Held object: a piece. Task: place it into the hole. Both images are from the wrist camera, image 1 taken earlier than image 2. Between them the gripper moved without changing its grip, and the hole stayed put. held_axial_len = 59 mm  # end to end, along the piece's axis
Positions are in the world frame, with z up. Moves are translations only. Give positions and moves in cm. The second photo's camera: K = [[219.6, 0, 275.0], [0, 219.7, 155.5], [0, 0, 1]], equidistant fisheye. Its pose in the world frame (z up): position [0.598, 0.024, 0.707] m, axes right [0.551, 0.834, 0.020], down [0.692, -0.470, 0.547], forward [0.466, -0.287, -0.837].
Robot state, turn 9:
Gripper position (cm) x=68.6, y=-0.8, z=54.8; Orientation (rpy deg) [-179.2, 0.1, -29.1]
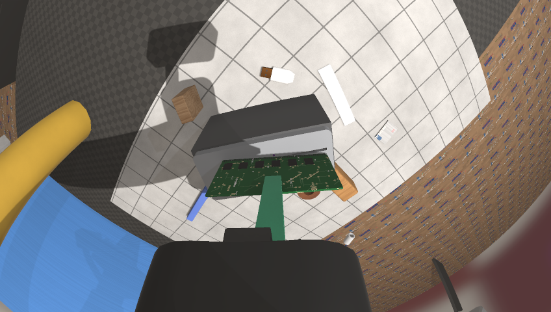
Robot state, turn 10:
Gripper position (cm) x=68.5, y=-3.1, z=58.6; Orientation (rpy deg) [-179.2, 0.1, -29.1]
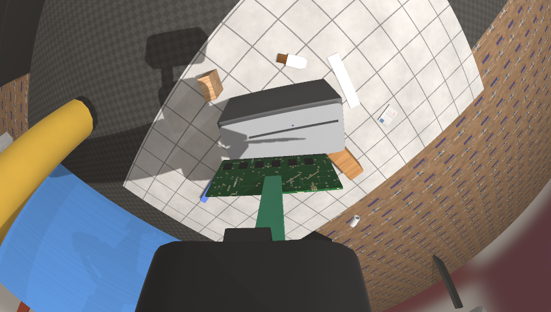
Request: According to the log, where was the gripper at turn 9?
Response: x=68.6, y=-0.8, z=54.8
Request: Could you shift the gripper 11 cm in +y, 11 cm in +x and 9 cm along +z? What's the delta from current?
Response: x=11.0, y=11.0, z=9.0
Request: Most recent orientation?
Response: [-179.2, 0.1, -29.1]
